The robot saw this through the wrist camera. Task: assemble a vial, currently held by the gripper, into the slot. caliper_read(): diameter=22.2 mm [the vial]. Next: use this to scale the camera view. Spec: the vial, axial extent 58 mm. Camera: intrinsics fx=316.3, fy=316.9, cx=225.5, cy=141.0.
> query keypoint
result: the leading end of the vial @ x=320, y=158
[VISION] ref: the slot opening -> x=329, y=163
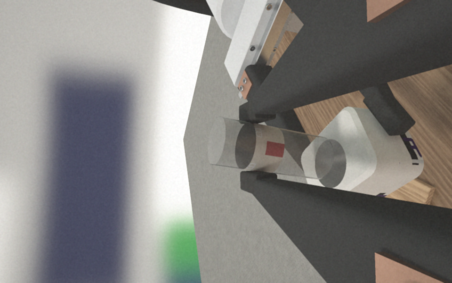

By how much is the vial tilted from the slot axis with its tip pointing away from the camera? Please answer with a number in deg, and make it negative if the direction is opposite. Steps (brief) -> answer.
If it were straight, the vial would be seen about 54° from end-on
It's seen about 52° from end-on
Its back end leans 54 - 52 = 2° nearer to the camera, so its tip points further from the camera
Answer: 2
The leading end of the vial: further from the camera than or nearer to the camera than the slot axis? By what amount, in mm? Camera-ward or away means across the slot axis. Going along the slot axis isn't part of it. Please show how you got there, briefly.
Tip at x=320, y=158, slot at x=329, y=163
Gap along the axis ≈ 4.2 mm
Pushed straight in, it lands at x=327, y=158
Its miss has a component of 2.4 px further from the camera
Scale that way ≈ 1.24 px/mm
Offset = 2.4 / 1.24 = 1.9 mm
Answer: 1.9 mm further
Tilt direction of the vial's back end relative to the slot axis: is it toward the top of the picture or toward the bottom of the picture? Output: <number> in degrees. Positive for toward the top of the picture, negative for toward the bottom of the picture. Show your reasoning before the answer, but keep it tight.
Tip at x=320, y=158
50 mm back along its center line: x=231, y=143
If it were straight, that would be at x=229, y=153
The difference has a component of 10.3 px toward the top of the picture
At about 2.17 px/mm, that's 10.3 / 2.17 = 4.7 mm
Its back end leans asin(4.7 / 50) = 5° that way, so its tip points toward the bottom of the picture
Answer: 5
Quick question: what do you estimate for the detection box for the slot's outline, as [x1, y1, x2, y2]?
[314, 139, 346, 188]
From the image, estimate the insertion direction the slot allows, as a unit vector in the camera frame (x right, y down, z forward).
[0.94, 0.06, 0.33]
